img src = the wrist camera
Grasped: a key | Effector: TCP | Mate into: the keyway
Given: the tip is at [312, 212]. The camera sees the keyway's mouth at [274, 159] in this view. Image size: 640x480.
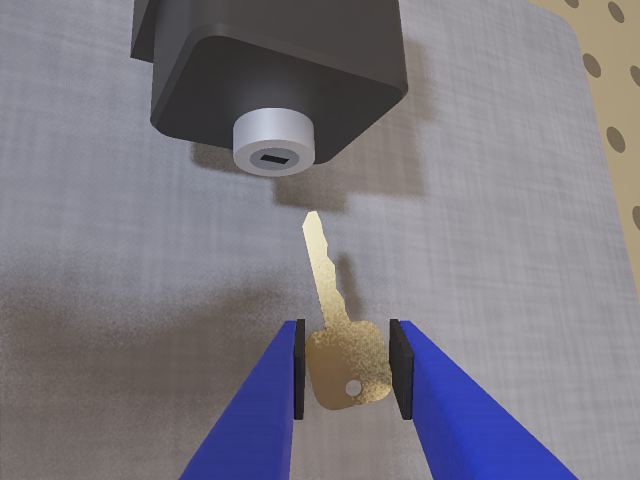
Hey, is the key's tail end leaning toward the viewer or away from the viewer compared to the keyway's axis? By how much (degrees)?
Away, 10°
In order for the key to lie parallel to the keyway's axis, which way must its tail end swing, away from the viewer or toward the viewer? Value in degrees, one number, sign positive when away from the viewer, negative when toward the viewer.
-10
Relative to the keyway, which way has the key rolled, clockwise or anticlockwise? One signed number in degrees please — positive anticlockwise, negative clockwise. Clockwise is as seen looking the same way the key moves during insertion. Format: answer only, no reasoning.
28
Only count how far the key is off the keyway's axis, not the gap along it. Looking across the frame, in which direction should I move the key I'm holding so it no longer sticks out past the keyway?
To the left.
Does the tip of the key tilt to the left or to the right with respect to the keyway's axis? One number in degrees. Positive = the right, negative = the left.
-11
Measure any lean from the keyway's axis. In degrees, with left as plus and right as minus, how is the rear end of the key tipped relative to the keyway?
-11°
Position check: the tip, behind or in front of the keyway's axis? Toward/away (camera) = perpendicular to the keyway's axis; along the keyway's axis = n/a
Behind
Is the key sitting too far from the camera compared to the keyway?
Yes
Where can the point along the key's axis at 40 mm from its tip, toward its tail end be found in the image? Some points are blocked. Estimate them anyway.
[351, 377]
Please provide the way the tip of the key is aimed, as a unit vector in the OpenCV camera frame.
[-0.23, -0.96, 0.14]
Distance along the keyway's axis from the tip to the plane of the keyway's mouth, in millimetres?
13.4 mm
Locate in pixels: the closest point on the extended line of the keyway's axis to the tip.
[275, 210]
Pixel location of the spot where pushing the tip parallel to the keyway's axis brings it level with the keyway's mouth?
[309, 162]
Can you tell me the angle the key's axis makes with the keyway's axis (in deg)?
14°
